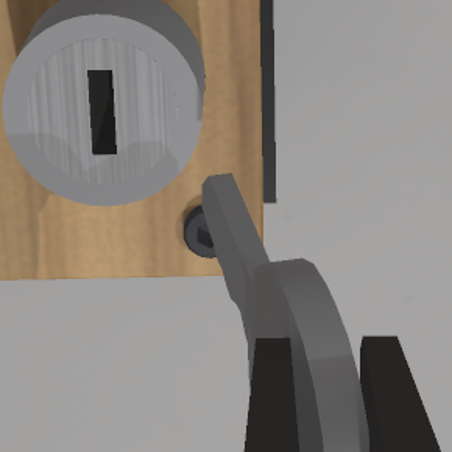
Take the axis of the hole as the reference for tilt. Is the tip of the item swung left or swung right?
It's swung left.

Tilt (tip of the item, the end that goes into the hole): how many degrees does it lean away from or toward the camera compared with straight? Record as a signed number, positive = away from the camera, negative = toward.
-10°

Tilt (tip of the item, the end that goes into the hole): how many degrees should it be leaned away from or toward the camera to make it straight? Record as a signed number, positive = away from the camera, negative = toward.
10°

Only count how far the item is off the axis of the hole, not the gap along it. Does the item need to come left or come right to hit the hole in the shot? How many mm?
Left, 11 mm

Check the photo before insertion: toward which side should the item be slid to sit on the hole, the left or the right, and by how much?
The left, 11 mm

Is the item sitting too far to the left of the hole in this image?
No

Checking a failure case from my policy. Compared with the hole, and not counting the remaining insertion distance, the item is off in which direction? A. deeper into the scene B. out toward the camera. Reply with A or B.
A

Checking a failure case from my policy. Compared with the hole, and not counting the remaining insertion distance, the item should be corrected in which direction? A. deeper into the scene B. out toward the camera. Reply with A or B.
B
